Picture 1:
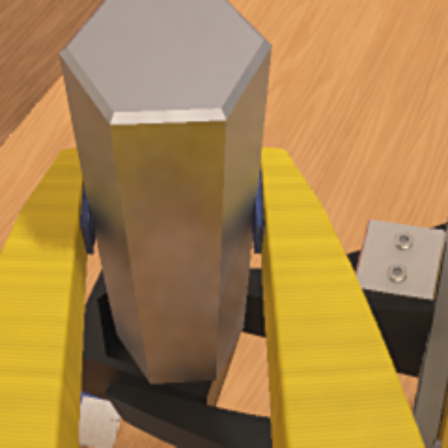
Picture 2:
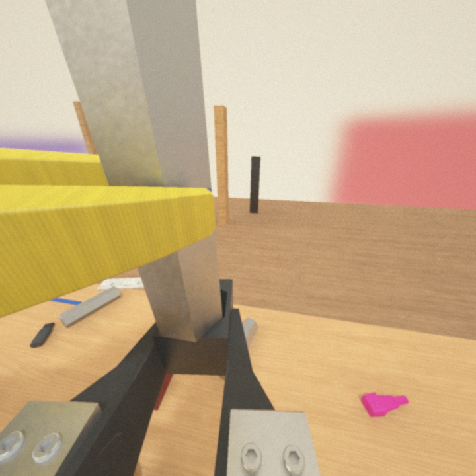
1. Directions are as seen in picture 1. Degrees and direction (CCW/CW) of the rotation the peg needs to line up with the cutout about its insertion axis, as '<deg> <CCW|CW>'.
22 CW
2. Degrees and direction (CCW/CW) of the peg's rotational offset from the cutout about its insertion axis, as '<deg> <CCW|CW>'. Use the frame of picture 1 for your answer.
22 CCW
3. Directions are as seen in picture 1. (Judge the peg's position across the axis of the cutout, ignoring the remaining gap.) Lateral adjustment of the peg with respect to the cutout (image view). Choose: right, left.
Left
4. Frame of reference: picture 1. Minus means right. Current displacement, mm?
-4 mm
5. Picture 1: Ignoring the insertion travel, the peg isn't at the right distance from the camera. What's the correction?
Move it farther from the camera.
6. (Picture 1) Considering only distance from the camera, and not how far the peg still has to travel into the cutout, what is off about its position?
It is too close to the camera
